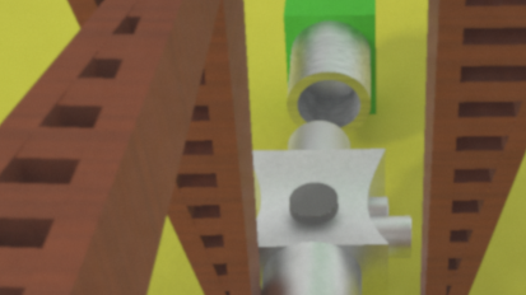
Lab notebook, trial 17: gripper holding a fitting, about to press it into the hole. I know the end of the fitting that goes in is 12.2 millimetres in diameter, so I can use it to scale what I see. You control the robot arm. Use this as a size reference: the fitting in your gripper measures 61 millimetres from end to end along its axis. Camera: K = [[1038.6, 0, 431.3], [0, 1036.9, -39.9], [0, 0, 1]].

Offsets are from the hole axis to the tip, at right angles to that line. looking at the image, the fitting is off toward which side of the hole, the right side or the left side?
the left side
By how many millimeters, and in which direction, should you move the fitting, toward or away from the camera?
7.7 mm away from the camera
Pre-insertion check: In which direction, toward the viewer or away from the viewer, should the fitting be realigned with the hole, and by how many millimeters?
Away from the viewer, 7.7 mm
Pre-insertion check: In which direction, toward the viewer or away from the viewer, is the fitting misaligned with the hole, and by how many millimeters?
Toward the viewer, 7.7 mm
